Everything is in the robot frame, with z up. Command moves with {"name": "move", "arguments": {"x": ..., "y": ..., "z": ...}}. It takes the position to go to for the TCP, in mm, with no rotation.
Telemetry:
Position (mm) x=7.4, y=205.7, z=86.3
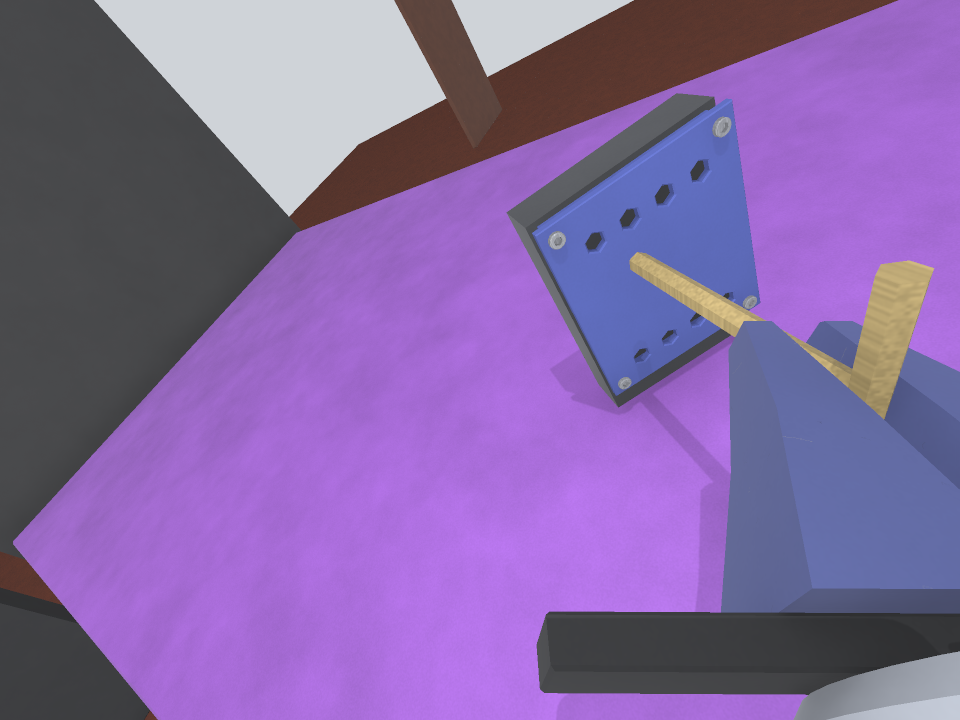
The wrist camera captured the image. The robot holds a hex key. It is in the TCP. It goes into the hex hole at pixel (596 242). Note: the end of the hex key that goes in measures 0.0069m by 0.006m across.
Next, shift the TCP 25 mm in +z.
{"name": "move", "arguments": {"x": 7.4, "y": 205.7, "z": 111.3}}
